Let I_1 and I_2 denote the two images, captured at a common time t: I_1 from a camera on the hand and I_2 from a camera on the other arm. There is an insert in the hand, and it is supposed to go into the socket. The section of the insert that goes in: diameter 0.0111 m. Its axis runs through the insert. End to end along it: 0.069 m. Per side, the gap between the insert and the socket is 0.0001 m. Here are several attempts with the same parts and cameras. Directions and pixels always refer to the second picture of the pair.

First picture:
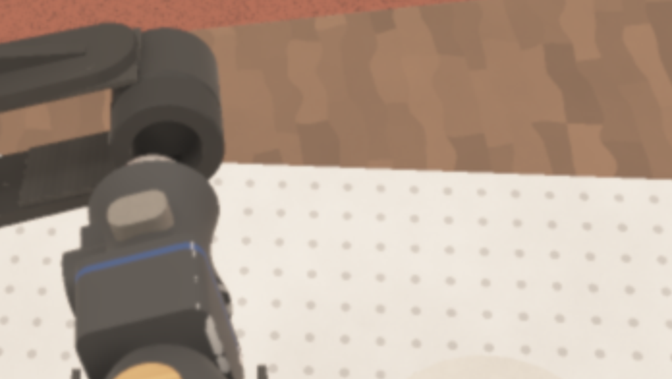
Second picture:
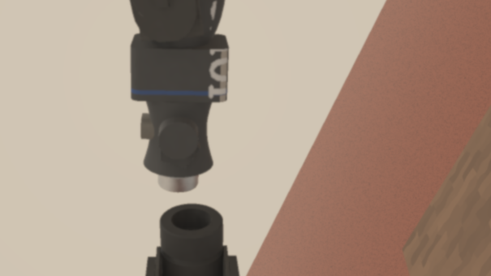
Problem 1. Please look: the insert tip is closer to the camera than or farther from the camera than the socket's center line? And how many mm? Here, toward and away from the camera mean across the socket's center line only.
Closer, 1.5 mm
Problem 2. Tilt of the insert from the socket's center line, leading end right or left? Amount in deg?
Left, 2.1°
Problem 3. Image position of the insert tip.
(178,183)

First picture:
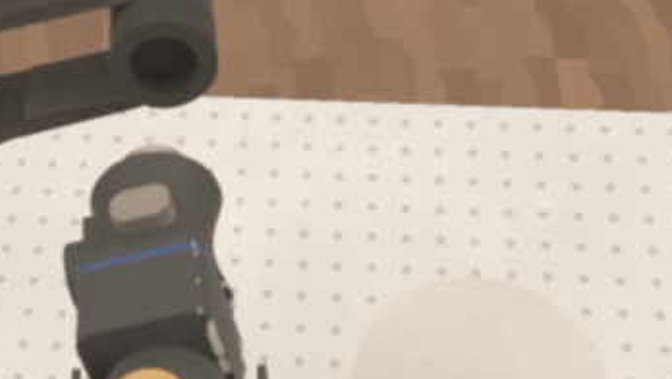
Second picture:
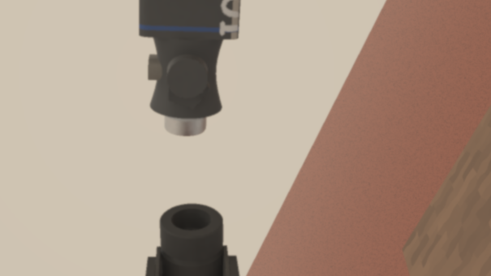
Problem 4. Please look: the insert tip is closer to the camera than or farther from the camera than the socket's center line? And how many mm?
Closer, 1.5 mm
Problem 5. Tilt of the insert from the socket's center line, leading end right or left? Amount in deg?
Left, 3.1°
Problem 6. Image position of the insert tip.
(185,128)

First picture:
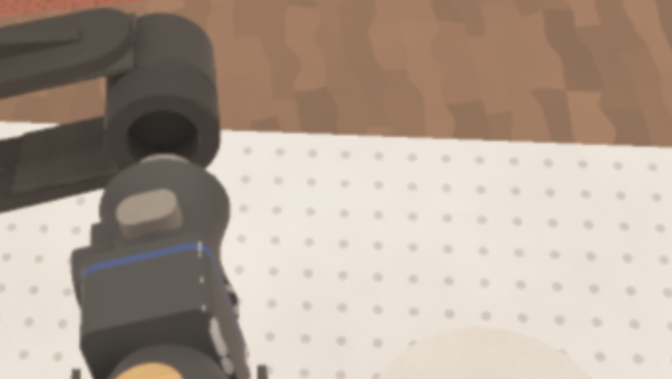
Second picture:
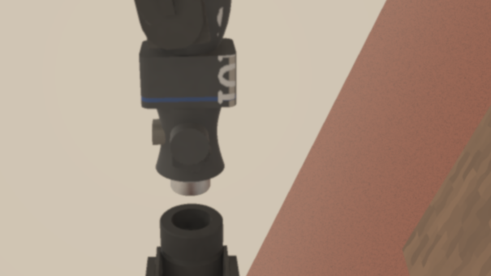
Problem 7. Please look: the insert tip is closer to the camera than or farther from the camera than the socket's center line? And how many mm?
Farther, 0.1 mm
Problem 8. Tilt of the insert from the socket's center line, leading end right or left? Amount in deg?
0.0°
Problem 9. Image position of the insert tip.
(190,186)
